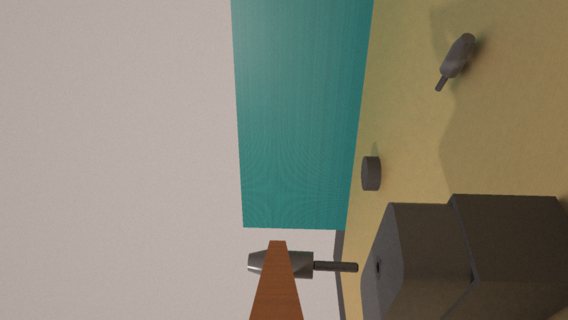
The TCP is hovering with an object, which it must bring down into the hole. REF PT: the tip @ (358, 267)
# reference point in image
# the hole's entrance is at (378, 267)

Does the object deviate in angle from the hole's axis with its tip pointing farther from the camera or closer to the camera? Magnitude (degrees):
2° closer
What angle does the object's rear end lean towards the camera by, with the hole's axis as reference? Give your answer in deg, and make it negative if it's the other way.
-2
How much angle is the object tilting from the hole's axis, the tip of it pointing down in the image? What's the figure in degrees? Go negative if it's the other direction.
1
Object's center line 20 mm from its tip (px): (307, 265)
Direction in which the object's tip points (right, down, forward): [1.00, 0.04, -0.05]
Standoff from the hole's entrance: 0.8 cm
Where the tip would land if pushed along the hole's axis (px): (378, 268)
